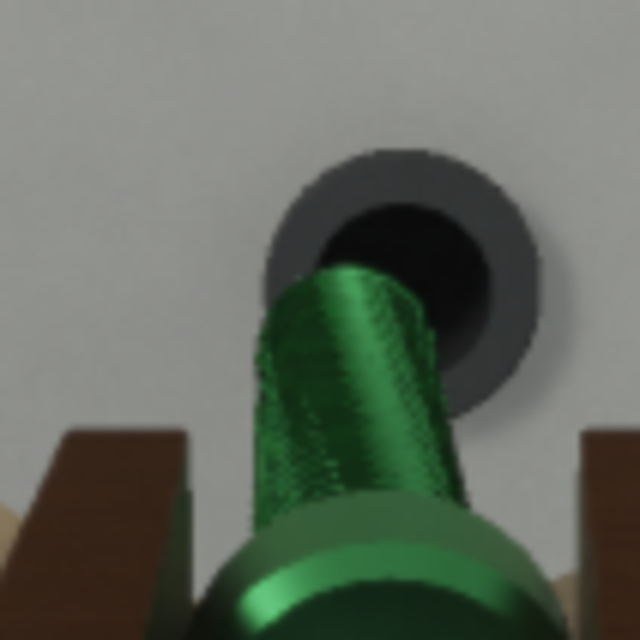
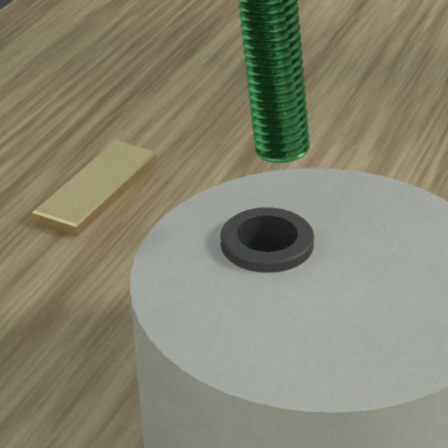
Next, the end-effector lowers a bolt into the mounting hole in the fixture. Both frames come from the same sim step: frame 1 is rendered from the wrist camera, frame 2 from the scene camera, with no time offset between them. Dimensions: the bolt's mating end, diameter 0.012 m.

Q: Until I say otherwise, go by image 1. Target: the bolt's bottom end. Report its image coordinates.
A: [343, 349]
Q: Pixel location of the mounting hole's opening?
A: [402, 292]
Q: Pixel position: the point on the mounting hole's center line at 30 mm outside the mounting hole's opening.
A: [390, 387]
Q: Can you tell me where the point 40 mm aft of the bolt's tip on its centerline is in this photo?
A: [366, 571]
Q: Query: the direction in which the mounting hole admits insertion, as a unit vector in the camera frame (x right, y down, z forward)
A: [0.00, -0.04, 1.00]
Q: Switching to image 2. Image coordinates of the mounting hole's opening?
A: [267, 233]
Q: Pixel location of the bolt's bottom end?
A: [282, 149]
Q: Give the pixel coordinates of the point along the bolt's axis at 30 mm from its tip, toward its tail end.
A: [269, 18]
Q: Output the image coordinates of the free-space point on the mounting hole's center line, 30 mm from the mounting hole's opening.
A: [268, 116]
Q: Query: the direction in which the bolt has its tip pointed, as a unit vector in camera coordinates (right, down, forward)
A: [0.03, 0.79, 0.62]
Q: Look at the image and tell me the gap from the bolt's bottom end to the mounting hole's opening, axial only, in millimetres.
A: 21.1 mm
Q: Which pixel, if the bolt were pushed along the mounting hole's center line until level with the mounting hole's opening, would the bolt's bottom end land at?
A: [281, 229]
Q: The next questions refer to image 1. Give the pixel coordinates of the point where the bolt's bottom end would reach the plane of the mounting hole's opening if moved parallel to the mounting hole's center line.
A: [356, 286]
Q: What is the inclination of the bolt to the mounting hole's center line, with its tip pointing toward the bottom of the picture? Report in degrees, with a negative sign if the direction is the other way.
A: -4
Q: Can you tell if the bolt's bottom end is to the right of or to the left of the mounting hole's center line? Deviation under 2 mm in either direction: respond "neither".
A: Left
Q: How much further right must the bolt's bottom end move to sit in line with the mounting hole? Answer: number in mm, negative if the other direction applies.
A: +3.4
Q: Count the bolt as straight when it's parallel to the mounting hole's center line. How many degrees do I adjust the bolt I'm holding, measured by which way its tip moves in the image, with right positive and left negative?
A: 4°
